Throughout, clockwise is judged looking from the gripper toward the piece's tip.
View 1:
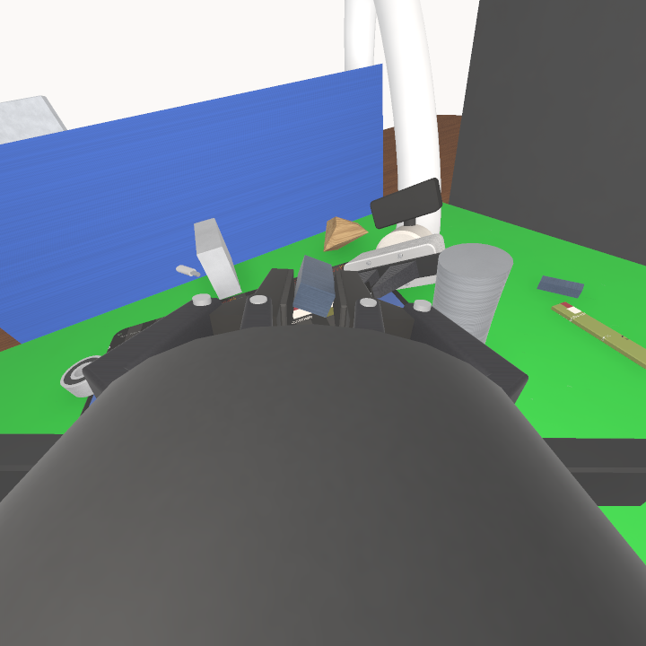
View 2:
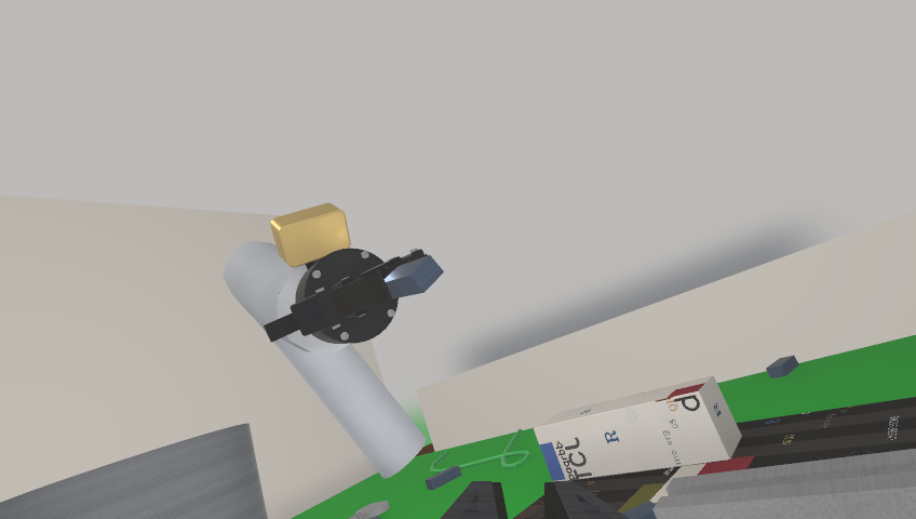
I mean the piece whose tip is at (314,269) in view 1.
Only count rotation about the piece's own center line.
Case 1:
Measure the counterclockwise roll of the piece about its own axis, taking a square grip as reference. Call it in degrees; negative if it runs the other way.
-18.8
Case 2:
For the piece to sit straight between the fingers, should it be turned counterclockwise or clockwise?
counterclockwise
